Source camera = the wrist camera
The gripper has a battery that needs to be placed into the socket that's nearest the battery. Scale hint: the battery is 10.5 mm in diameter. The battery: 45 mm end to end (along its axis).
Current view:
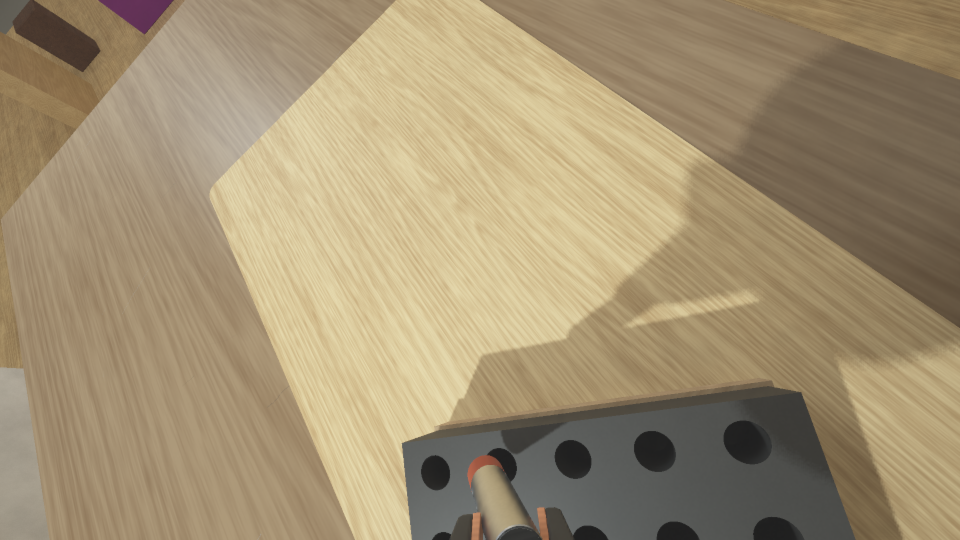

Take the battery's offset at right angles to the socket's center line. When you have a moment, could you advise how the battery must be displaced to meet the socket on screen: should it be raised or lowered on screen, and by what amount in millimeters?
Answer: Lowered, 0.8 mm
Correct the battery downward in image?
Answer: Yes
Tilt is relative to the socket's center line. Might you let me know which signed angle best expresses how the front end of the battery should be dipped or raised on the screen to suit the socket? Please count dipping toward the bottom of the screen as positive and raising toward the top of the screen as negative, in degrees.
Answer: +5°
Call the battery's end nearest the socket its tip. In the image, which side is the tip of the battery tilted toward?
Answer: Left
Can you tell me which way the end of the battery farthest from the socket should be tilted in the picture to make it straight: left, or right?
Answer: Left
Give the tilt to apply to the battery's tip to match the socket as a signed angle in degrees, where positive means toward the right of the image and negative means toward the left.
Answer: +28°
